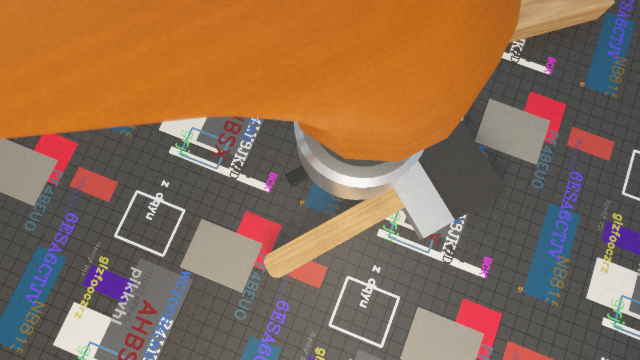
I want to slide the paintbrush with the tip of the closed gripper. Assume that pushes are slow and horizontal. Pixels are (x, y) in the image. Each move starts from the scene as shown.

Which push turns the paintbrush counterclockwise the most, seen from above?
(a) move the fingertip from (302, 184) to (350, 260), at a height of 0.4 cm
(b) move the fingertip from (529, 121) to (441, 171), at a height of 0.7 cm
(a)

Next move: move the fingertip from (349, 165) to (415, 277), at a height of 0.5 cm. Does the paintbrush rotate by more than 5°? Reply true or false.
true

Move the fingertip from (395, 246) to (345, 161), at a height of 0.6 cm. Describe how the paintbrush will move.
It slides, and turns clockwise by about 40° (seen from above).

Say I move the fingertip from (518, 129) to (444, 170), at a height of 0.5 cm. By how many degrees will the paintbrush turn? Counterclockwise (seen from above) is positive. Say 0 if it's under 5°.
0

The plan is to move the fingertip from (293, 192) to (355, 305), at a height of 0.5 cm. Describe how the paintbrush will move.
It slides, and turns counterclockwise by about 35° (seen from above).

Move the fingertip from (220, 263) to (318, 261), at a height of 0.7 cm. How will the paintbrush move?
It slides, and turns counterclockwise by about 10° (seen from above).

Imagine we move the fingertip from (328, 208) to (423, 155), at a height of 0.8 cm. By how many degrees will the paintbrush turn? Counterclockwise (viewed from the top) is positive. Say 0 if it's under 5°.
-11

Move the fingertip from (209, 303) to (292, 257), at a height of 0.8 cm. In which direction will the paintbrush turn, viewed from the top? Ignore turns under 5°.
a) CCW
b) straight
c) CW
b

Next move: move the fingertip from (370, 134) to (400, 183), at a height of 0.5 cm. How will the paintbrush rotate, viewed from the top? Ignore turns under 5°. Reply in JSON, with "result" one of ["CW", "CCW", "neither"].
{"result": "neither"}

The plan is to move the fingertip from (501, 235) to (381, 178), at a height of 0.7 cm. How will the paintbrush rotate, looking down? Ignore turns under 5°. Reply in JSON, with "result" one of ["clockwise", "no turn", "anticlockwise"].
{"result": "anticlockwise"}

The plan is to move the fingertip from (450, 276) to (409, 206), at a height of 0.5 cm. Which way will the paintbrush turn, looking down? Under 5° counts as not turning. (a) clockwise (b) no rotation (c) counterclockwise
b

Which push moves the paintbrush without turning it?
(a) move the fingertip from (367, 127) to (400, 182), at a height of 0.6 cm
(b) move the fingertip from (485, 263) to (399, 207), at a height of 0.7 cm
(a)

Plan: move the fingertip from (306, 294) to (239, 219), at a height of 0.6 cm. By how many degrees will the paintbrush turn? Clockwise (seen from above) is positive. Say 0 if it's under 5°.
20

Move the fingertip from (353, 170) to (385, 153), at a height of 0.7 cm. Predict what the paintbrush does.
It slides, and turns clockwise by about 10° (seen from above).
